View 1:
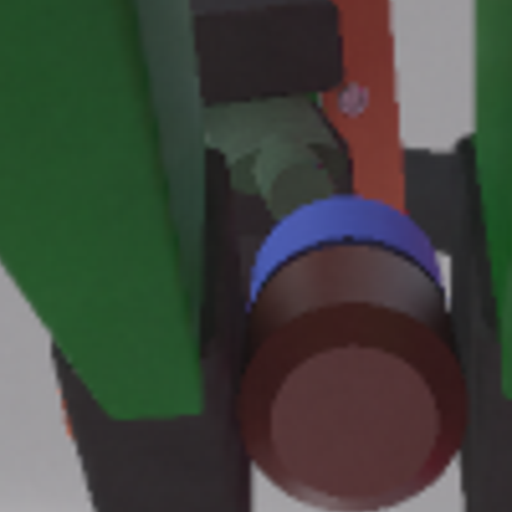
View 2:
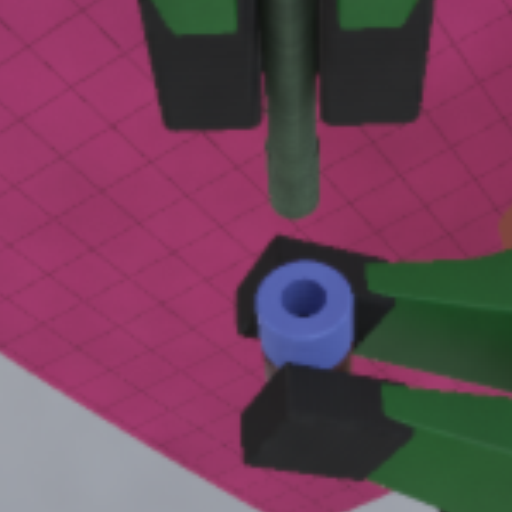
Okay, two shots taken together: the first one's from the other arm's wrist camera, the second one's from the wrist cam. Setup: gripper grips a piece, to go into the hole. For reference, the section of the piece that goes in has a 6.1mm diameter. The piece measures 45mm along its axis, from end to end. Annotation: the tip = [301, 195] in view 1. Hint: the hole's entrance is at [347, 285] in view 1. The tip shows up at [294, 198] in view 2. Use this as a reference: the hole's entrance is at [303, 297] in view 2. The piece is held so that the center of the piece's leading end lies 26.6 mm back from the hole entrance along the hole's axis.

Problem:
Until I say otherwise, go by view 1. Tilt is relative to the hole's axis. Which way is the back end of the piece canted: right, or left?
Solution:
It's canted left.

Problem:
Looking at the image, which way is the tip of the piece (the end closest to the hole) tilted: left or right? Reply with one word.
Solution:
right

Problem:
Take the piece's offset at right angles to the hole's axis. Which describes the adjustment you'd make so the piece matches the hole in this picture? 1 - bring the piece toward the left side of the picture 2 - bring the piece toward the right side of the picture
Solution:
2

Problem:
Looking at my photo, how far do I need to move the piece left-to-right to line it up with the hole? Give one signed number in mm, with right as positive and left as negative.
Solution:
+3.6 mm

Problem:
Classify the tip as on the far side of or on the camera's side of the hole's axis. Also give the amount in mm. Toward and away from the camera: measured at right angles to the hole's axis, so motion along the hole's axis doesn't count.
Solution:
0.6 mm to the far side

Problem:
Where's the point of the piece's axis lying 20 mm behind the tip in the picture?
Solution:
[270, 141]

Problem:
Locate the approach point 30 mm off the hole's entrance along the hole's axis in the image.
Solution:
[341, 178]

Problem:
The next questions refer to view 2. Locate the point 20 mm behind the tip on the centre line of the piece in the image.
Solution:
[290, 103]

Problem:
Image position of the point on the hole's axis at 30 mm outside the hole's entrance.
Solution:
[294, 157]

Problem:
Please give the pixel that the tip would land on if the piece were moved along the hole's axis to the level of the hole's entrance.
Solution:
[302, 318]

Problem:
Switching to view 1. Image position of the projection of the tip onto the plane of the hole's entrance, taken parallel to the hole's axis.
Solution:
[297, 293]
